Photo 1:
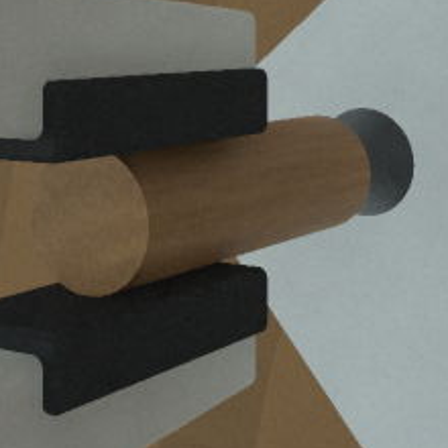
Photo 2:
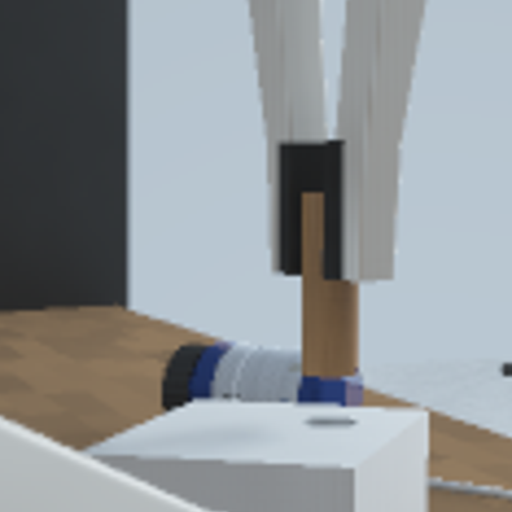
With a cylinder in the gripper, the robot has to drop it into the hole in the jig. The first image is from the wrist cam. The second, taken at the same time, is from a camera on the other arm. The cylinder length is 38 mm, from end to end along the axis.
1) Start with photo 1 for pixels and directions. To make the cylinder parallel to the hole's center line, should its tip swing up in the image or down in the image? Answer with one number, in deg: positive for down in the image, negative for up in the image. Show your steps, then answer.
Tip at [319, 171]
30 mm back along its center line: [151, 207]
If it were straight, that would be at [150, 207]
The difference has a component of 0.0 px down in the image
At about 11.91 px/mm, that's 0.0 / 11.91 = 0.0 mm
Its tail end leans asin(0.0 / 30) = 0° that way
Final answer: 0
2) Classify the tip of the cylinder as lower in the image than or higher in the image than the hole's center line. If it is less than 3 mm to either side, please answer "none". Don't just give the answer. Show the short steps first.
Tip at [319, 171], hole at [364, 162]
Gap along the axis ≈ 10.5 mm
Pushed straight in, it lands at [364, 161]
Its miss has a component of 0.2 px up in the image
Scale that way ≈ 8.99 px/mm
Offset = 0.2 / 8.99 = 0.0 mm
Final answer: none
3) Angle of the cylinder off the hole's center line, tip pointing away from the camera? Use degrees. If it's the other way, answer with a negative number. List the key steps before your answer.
If it were straight, the cylinder would be seen about 29° from end-on
It's seen about 29° from end-on
Its tail end leans 29 - 29 = 0°
Final answer: 0
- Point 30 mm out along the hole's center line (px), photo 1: [218, 193]
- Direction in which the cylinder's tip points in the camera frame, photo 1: [0.53, 0.00, 0.85]
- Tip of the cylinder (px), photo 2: [329, 373]
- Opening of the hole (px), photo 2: [329, 422]
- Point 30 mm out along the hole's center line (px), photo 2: [330, 282]
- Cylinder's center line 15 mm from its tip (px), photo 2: [330, 303]
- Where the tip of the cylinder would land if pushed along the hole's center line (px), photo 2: [329, 422]
